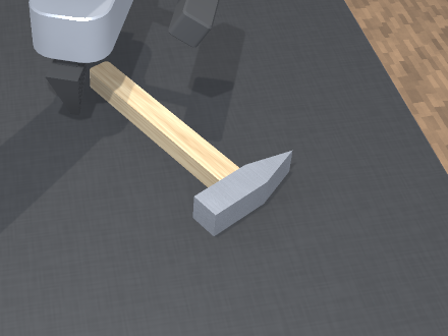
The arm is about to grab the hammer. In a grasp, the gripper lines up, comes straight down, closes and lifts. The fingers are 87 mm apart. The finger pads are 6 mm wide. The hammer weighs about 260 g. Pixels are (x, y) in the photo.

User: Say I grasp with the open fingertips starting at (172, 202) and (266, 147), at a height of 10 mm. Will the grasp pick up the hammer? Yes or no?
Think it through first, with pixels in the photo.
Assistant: Way in: clear.
The fingers overlap it by 6 mm from their tips.
Width at the pads: 18 mm
Once gripped, the pads press on it head-on.
Weight: about 260 g
Center of mass: (230, 185), 12 mm horizontally from the middle of where it's gripped
The pads can hold that.
Answer: Yes
